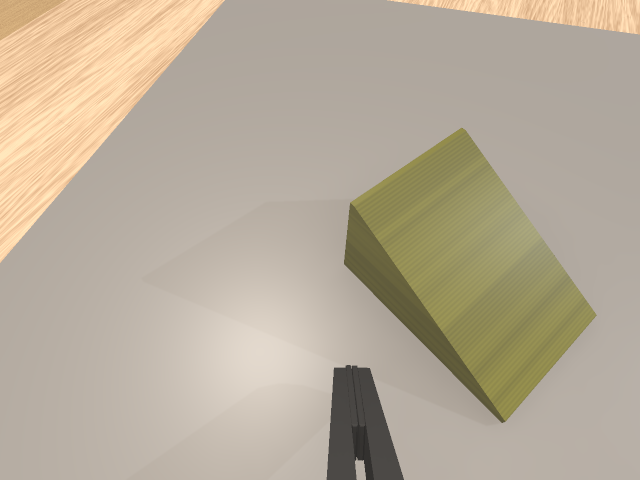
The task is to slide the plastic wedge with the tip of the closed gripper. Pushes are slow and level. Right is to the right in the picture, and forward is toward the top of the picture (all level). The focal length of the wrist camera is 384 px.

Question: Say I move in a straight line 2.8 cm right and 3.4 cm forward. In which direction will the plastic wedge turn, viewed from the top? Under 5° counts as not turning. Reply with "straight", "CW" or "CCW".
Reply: straight

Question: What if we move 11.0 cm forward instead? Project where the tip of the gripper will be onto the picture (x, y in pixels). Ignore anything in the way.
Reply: (340, 148)

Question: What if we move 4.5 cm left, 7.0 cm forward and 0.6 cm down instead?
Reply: (242, 221)

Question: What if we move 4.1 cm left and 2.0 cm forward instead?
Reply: (234, 322)

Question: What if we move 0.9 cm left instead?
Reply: (323, 380)

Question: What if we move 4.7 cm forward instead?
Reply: (345, 259)

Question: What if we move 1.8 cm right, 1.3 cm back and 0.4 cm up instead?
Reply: (412, 420)

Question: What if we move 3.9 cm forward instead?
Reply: (345, 276)
